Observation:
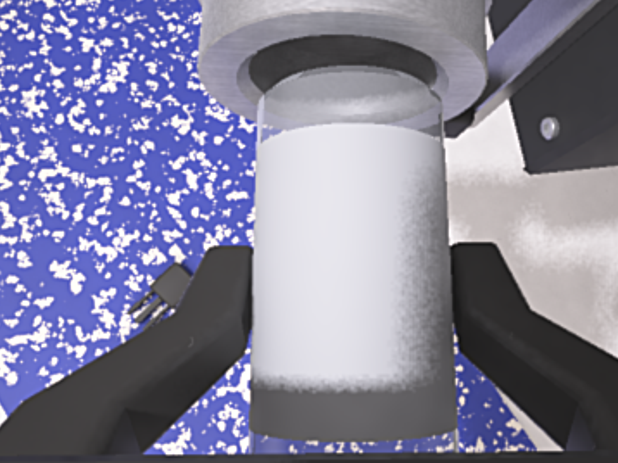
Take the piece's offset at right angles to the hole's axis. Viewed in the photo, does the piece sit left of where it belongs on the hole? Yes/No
No

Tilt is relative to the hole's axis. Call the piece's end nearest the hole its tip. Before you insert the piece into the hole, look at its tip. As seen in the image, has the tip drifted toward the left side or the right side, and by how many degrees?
The left side, 2 degrees

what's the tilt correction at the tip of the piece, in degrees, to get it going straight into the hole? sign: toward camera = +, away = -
-2°

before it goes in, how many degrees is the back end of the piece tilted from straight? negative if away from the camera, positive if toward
-2°
